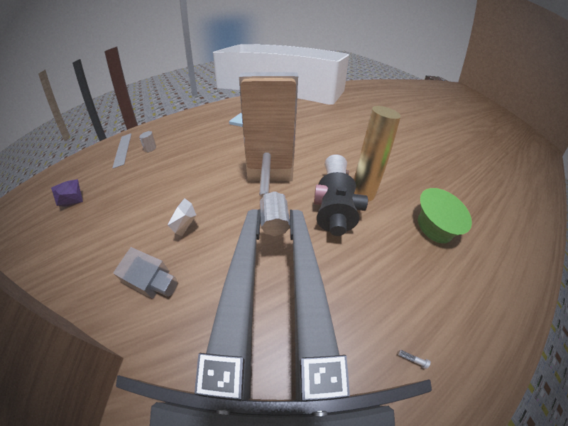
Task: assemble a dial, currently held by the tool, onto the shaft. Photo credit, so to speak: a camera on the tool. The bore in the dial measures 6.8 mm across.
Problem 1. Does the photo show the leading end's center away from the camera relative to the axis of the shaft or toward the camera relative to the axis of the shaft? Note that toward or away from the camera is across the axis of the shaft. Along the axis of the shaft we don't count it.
Toward
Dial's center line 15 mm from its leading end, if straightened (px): [272, 218]
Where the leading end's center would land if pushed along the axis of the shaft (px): [273, 193]
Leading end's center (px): [273, 200]
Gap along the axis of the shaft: 6.6 mm
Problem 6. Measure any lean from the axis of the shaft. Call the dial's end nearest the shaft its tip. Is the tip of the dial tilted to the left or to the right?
The tip is tilted to the left.
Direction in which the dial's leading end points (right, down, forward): [-0.08, -0.76, 0.64]
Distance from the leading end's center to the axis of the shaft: 6.8 mm
